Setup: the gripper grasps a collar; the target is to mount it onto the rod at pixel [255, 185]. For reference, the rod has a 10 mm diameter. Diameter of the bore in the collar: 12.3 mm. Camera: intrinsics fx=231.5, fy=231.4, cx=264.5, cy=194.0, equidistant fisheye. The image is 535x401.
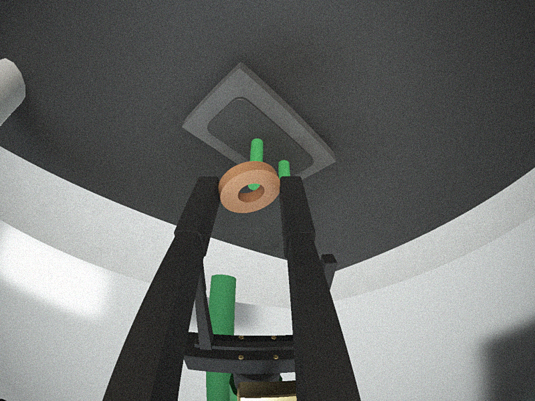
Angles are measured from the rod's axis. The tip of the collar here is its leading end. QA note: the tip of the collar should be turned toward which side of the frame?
Right
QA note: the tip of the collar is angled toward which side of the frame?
Left
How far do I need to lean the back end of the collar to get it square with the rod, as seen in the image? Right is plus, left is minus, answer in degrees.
-17.0°
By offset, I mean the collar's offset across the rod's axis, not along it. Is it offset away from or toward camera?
Toward
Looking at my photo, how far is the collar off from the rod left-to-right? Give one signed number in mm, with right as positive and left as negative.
-4 mm
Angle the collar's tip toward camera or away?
toward
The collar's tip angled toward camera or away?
away
